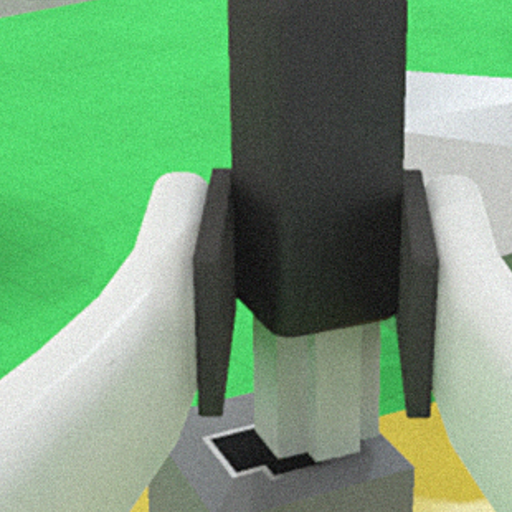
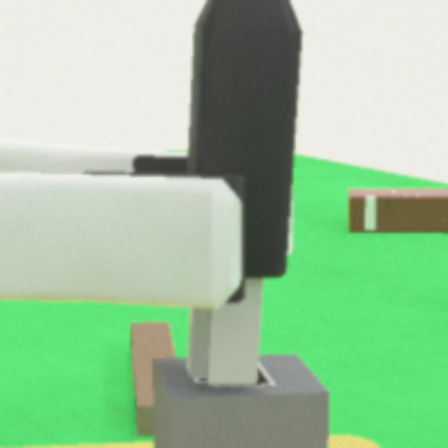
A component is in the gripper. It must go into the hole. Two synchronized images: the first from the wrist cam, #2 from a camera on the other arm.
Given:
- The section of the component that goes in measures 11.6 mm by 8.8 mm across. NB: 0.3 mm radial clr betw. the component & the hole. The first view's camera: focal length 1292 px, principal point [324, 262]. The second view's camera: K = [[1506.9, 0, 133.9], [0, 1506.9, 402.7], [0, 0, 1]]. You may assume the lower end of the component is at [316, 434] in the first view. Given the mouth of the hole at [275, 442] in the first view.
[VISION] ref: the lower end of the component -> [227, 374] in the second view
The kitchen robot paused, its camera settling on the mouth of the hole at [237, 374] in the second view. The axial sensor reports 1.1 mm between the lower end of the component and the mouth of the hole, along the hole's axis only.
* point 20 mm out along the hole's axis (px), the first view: [273, 274]
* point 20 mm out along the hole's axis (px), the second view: [238, 233]
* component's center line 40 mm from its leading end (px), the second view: [244, 80]
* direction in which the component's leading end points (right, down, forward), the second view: [-0.04, 0.96, 0.28]
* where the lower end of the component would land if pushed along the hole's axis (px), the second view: [227, 382]
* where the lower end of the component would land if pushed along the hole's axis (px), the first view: [316, 443]

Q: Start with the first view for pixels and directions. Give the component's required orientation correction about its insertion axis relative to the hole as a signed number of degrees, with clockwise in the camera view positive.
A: -3°

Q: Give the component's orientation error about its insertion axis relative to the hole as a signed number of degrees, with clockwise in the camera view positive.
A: 3°

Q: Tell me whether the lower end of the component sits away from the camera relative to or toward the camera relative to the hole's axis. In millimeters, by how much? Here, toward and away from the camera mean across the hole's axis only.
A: 0 mm

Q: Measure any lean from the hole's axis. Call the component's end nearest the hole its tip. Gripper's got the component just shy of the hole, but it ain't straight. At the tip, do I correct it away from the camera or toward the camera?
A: Away

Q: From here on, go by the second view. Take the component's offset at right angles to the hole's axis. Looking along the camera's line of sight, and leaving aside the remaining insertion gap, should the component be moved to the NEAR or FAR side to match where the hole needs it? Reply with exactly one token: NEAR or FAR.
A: FAR

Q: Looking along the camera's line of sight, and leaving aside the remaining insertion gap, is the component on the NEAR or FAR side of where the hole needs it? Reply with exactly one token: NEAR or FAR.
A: NEAR
